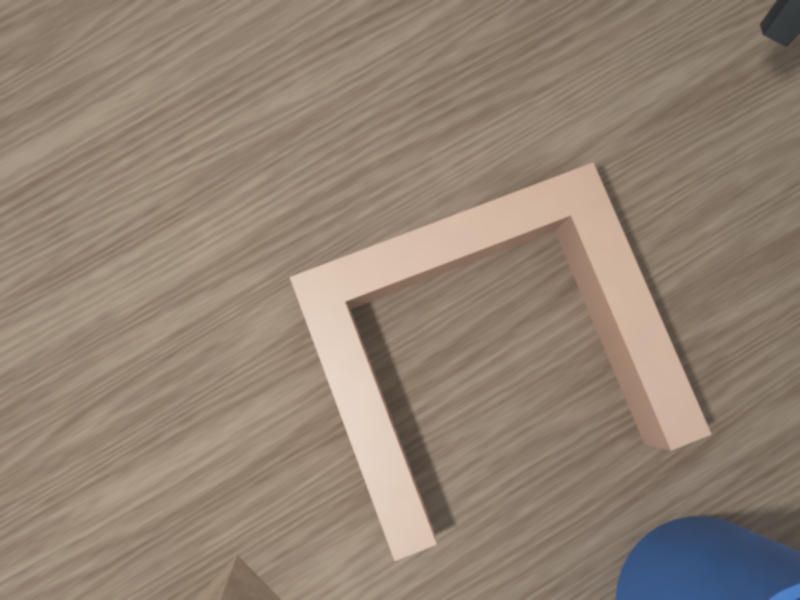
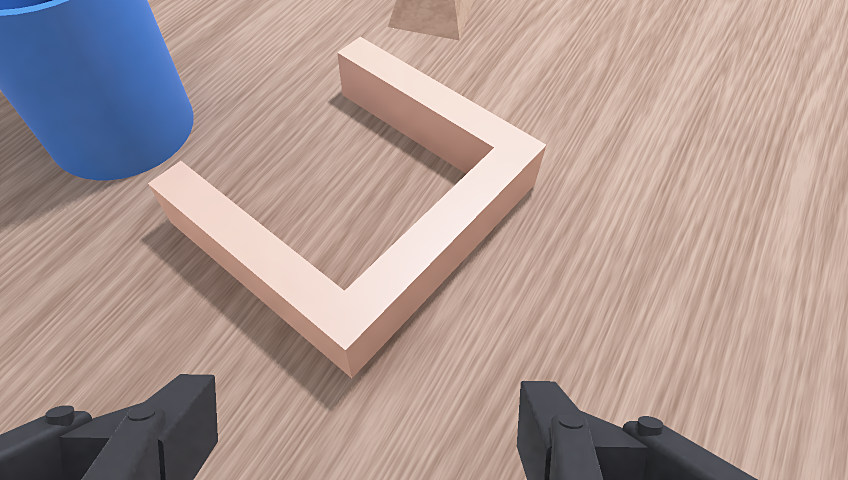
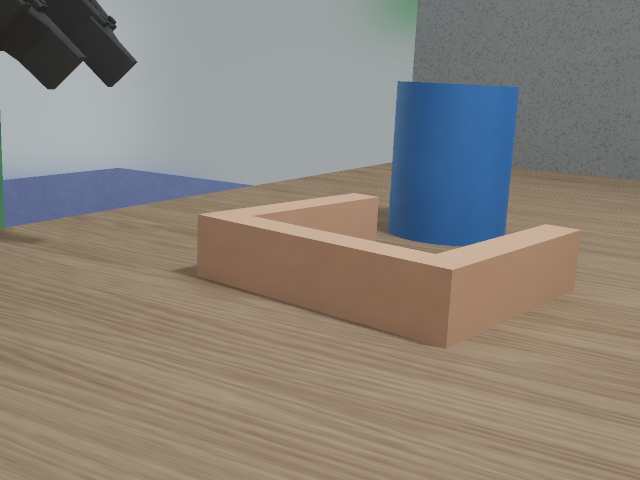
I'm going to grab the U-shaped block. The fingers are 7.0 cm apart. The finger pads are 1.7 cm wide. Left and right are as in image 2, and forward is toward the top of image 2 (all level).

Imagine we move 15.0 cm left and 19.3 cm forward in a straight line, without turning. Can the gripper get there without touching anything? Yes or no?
No
